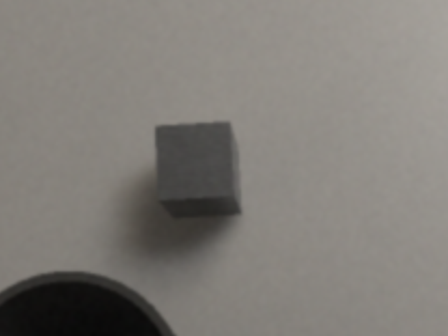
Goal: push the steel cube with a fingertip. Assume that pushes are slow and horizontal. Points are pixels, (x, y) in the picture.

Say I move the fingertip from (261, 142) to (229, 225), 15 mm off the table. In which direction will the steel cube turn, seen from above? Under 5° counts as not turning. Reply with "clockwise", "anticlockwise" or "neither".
clockwise
